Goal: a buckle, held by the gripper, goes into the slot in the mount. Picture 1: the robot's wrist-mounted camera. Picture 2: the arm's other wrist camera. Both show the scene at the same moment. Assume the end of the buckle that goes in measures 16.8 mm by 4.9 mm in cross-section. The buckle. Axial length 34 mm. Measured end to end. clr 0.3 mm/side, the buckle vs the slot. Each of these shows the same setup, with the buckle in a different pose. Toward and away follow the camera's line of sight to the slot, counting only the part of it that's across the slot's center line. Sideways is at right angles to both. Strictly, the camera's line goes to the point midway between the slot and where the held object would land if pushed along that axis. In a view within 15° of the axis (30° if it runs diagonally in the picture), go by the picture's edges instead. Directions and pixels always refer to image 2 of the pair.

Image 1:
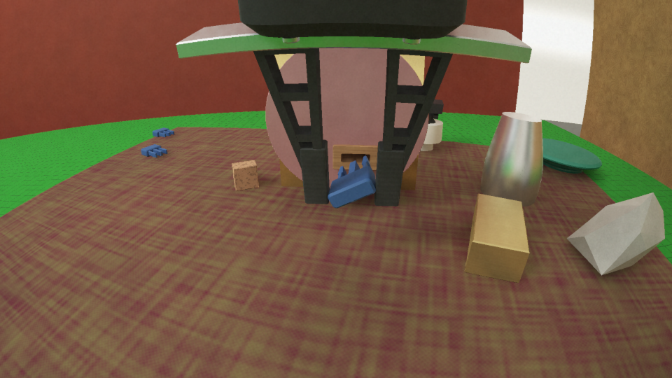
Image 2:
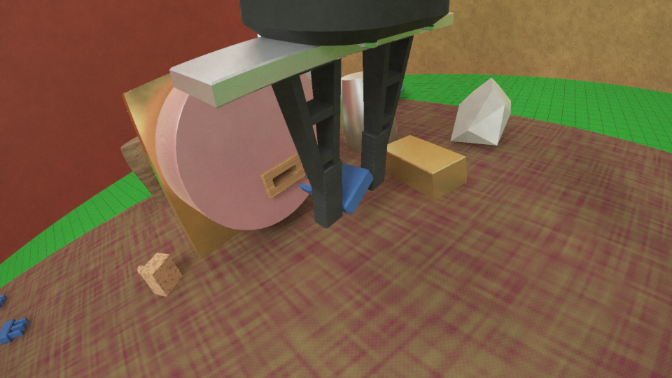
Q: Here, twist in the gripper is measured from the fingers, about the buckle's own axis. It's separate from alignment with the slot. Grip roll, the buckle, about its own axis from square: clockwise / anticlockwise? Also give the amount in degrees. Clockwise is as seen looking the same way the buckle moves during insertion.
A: 27 degrees anticlockwise
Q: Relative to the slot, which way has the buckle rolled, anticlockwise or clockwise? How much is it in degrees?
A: 27 degrees anticlockwise
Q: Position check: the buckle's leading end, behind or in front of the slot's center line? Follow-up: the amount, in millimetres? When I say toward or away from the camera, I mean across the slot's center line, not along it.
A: 2.4 mm in front
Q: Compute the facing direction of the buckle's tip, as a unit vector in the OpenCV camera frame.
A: [-0.71, -0.23, 0.67]

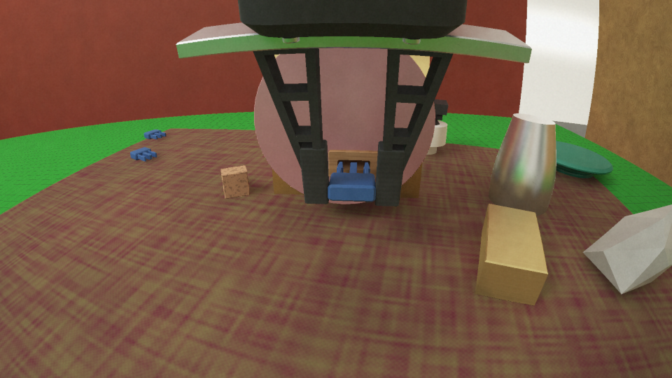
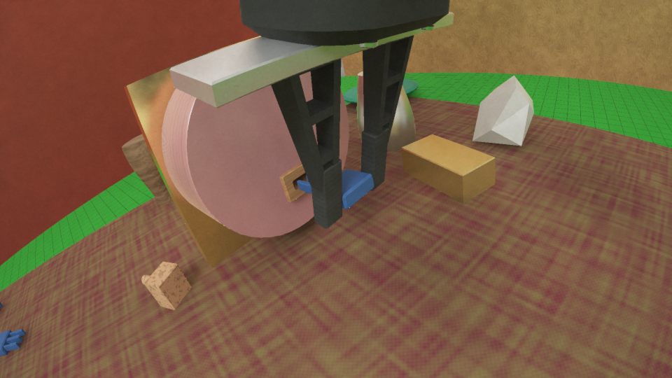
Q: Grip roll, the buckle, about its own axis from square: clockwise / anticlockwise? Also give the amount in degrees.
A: 0 degrees
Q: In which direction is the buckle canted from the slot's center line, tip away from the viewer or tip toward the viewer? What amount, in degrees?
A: 0 degrees
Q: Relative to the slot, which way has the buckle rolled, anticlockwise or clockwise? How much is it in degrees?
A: 0 degrees
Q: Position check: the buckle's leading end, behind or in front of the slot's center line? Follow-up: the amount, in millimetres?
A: 0.0 mm
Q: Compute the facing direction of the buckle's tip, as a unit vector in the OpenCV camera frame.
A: [-0.72, -0.19, 0.67]

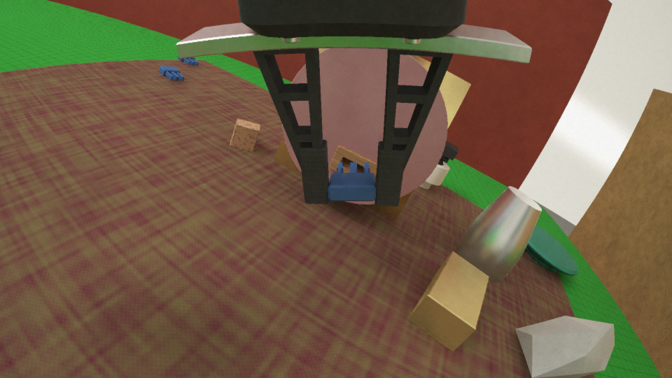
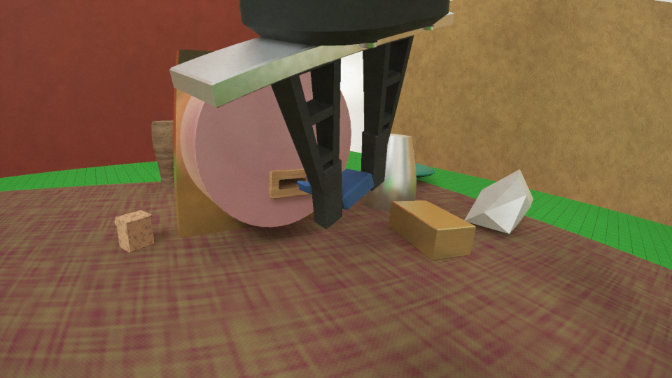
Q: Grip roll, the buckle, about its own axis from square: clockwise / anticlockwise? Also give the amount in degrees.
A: 2 degrees anticlockwise
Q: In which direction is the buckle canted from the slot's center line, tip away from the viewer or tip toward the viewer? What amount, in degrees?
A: 7 degrees toward
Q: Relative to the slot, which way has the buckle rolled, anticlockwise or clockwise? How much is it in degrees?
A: 25 degrees anticlockwise
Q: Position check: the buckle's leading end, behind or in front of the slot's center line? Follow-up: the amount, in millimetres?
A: 2.6 mm in front
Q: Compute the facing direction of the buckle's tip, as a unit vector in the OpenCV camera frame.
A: [-0.72, -0.19, 0.67]

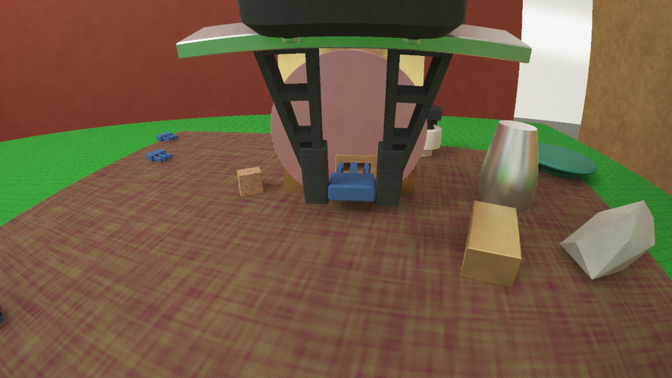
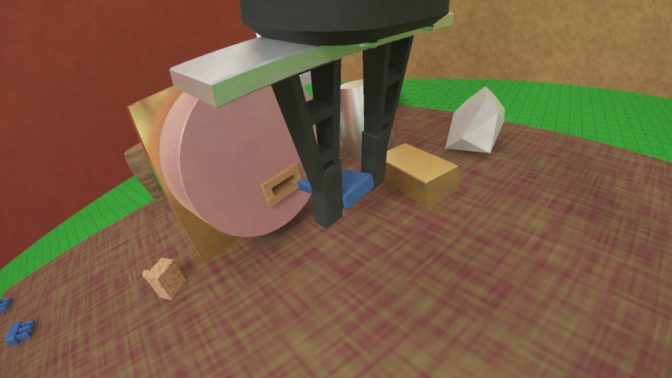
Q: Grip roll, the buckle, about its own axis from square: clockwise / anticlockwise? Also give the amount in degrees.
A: 0 degrees
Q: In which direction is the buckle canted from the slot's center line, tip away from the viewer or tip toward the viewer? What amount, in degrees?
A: 0 degrees
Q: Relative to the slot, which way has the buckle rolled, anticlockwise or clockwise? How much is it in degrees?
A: 0 degrees
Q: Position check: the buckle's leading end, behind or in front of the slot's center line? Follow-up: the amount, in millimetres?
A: 8.4 mm in front
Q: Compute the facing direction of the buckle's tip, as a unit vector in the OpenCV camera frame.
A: [-0.72, -0.19, 0.67]

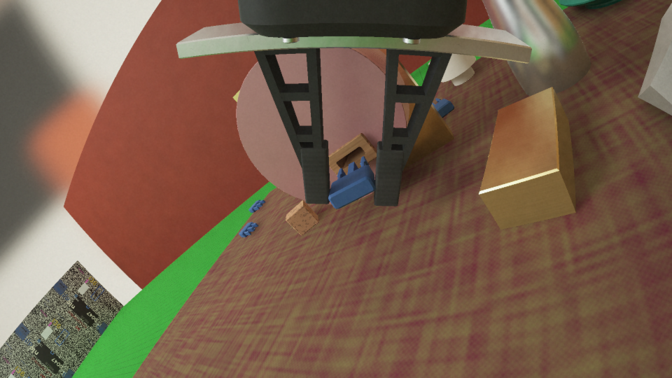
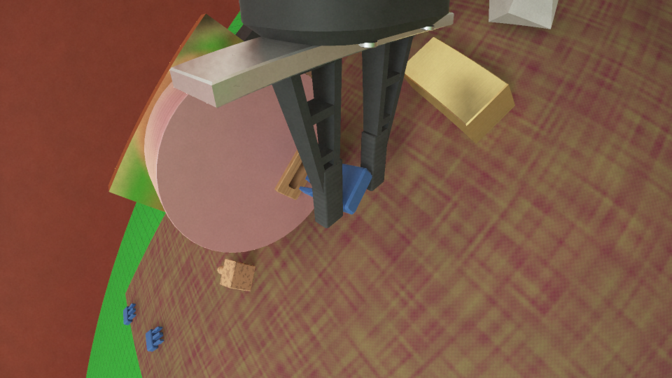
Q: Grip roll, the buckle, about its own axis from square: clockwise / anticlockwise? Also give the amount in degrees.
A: 31 degrees anticlockwise
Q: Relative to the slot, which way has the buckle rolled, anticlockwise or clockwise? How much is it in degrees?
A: 9 degrees clockwise
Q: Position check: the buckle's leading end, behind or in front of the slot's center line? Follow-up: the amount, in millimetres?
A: 3.6 mm behind
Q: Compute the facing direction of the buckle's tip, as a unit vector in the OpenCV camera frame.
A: [-0.72, -0.19, 0.67]

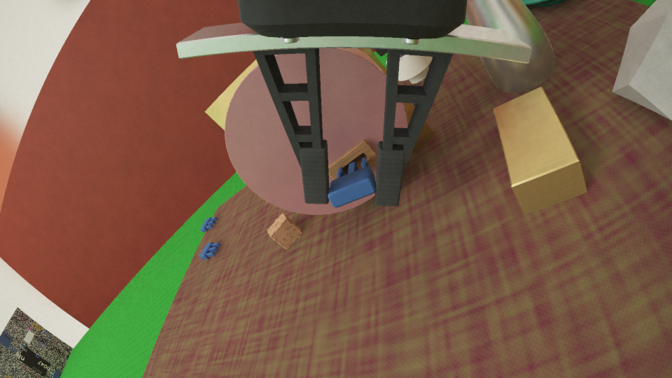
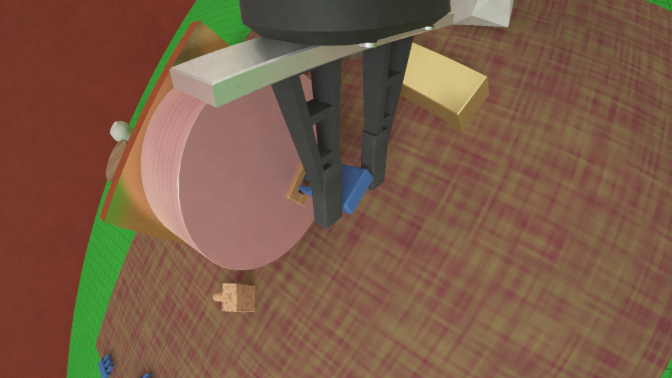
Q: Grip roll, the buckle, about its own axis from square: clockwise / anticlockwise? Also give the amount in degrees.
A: 25 degrees anticlockwise
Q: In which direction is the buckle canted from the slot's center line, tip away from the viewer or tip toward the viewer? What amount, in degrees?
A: 10 degrees away
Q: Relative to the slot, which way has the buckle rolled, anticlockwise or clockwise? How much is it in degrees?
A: 14 degrees clockwise
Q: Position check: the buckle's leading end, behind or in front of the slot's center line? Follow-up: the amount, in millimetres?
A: 0.1 mm behind
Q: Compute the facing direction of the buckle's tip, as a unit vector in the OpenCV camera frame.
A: [-0.72, -0.19, 0.67]
